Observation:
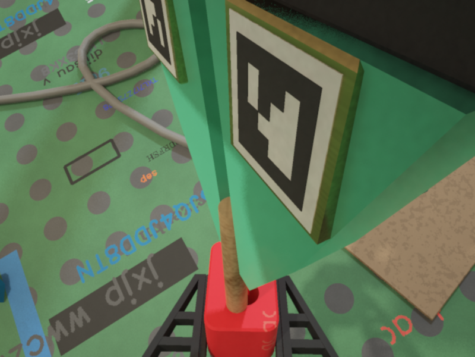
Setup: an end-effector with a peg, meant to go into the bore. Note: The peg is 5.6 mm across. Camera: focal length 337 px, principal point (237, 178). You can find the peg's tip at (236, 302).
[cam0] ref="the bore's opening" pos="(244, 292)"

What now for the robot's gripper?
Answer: Tilt the peg's tail end 3° further from the camera, pivoting on its leading end. Shift the peg 2.1 mm to the right and 3.4 mm further from the camera. Then guide it straight in.

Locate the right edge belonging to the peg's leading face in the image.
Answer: (247, 302)

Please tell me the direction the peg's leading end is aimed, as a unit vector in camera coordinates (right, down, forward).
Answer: [0.02, 0.74, 0.68]

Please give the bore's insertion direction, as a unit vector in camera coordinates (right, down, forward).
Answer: [0.00, 0.77, 0.64]

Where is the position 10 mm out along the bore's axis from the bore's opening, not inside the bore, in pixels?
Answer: (245, 270)

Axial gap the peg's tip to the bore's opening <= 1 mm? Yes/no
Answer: Yes

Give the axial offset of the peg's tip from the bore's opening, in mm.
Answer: 0.7

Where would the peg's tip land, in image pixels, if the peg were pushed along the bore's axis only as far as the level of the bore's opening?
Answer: (236, 304)

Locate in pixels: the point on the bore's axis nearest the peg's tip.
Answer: (245, 291)

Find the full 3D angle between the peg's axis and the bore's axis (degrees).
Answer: 3
